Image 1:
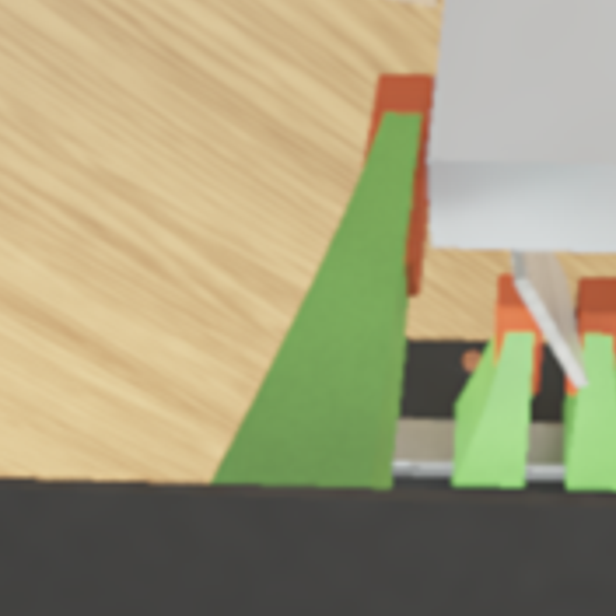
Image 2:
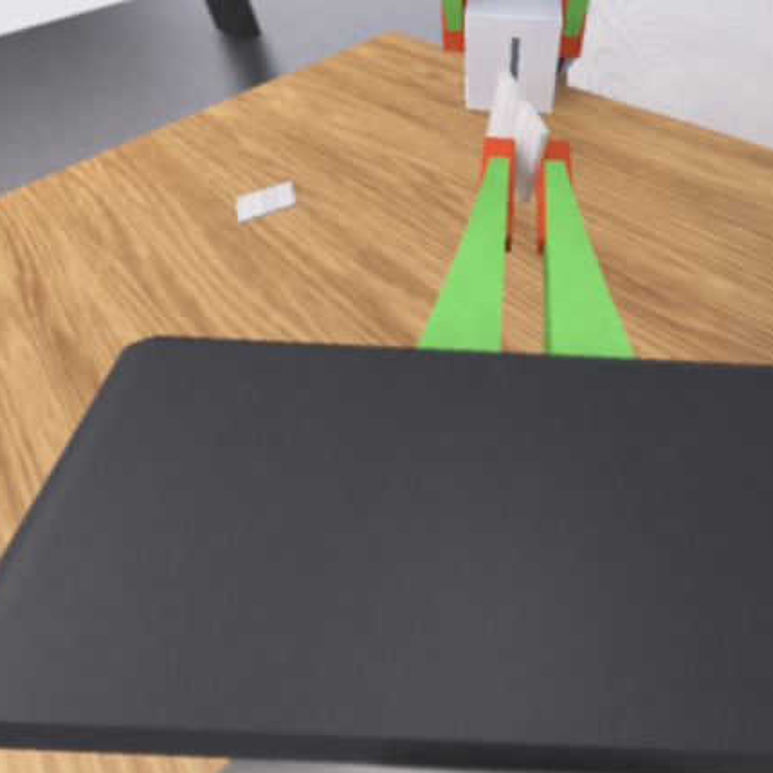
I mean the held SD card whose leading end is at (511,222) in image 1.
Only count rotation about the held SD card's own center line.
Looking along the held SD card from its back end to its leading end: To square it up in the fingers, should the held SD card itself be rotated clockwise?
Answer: No
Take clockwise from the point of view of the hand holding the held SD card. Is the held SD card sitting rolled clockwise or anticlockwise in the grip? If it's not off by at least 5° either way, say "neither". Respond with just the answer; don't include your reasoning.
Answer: Clockwise
